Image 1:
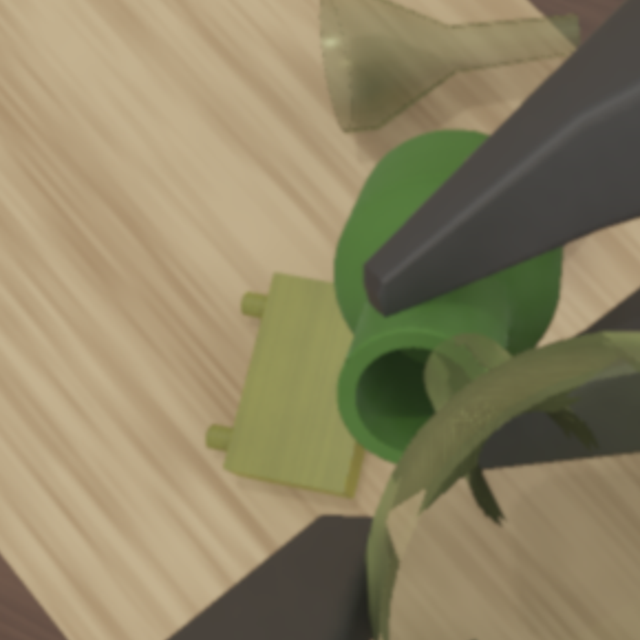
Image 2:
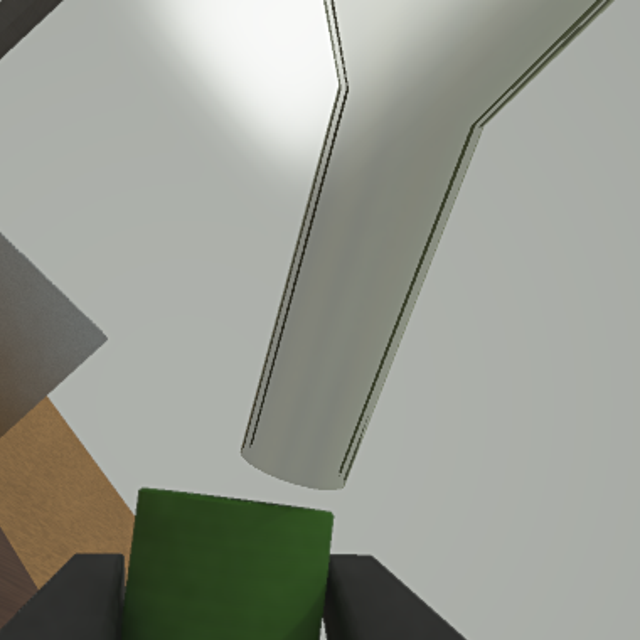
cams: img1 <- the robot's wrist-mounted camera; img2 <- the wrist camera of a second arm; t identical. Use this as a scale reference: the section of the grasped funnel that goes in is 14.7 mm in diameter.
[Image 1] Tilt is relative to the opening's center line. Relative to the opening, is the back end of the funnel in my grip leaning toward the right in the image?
Yes
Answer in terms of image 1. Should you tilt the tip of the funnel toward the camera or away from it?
toward
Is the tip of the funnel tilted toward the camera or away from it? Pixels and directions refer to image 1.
away
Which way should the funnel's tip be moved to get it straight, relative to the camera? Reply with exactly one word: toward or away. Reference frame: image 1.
toward
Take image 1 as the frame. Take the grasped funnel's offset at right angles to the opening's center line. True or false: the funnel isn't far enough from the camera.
True
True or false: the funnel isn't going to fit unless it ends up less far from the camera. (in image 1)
False
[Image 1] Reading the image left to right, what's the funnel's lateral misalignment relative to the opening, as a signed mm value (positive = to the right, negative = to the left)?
+6 mm
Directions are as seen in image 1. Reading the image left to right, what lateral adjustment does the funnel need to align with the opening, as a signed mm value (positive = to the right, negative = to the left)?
-6 mm
